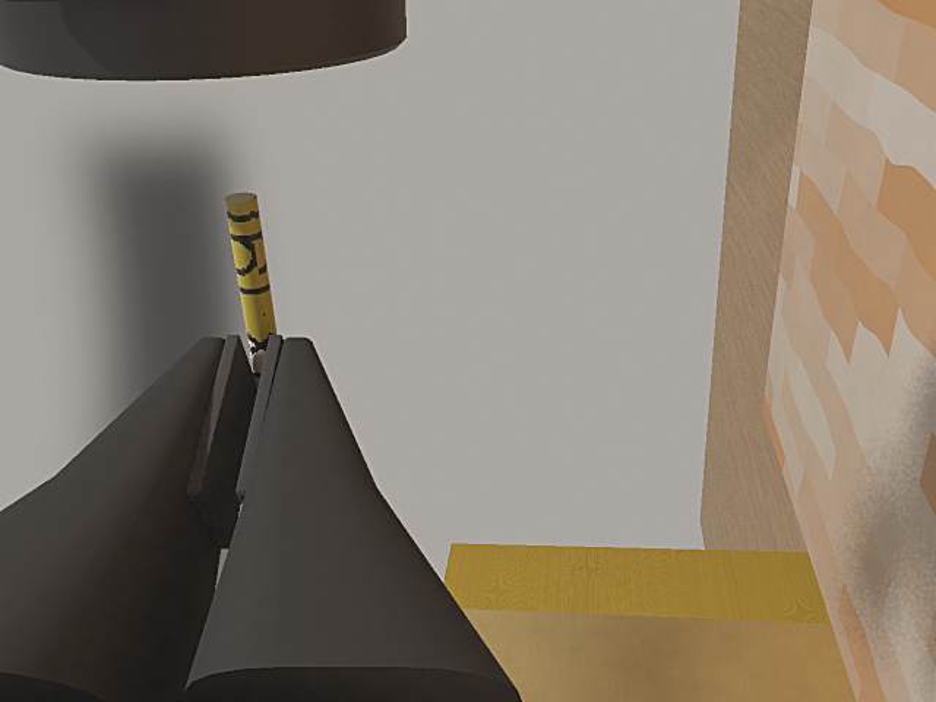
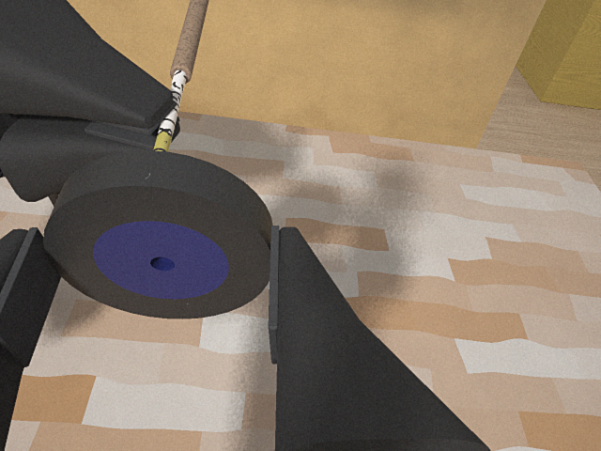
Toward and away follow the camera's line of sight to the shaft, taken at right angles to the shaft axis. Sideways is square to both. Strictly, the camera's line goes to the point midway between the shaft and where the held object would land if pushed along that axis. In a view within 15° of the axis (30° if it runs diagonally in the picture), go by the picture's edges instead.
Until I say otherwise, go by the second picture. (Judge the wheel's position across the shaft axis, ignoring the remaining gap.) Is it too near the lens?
Yes
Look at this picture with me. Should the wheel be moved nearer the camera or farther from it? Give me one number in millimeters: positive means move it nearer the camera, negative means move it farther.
-6 mm
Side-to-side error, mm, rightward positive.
7 mm
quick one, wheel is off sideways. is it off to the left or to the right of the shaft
to the right
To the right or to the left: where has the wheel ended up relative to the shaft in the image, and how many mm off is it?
To the right, 7 mm
